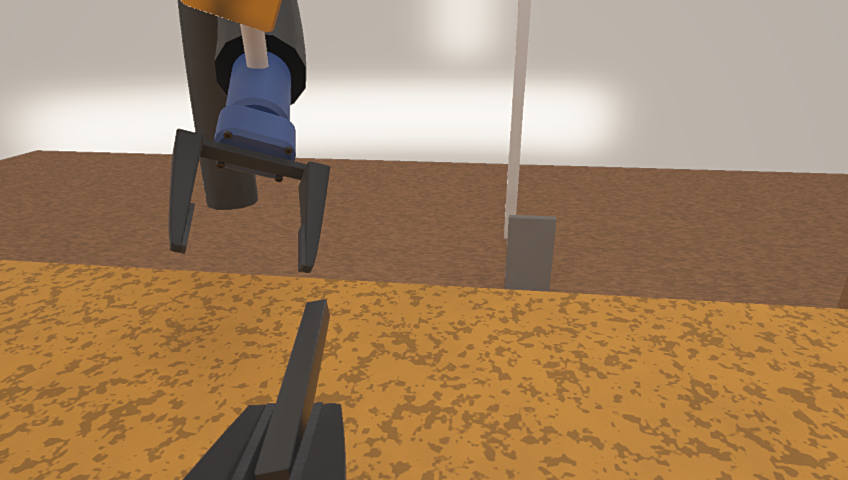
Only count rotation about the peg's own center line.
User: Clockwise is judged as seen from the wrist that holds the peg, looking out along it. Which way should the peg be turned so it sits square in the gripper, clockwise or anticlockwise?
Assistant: clockwise
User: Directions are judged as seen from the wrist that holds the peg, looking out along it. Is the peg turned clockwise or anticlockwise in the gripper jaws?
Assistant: anticlockwise
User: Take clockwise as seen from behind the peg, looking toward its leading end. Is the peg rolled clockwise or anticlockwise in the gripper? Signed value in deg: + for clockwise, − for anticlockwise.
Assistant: -8
